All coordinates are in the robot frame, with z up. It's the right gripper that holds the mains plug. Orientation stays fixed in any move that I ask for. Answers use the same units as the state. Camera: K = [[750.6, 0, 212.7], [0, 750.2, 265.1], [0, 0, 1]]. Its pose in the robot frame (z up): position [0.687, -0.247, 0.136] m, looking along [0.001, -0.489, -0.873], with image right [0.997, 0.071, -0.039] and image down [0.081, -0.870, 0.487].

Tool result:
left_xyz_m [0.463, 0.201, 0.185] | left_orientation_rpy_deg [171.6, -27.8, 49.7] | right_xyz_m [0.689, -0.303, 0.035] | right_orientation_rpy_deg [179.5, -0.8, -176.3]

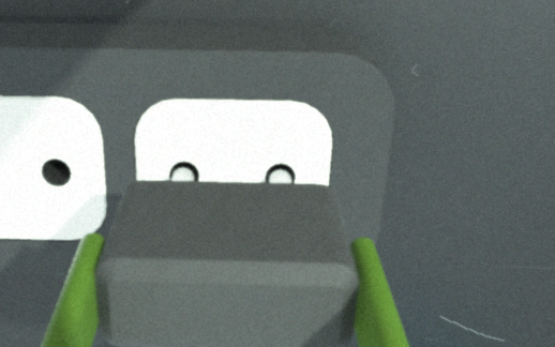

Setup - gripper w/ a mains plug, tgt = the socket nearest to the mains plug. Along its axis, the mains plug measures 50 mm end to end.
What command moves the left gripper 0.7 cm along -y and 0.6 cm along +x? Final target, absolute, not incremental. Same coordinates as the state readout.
[0.469, 0.194, 0.185]
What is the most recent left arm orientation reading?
[171.6, -27.8, 49.7]
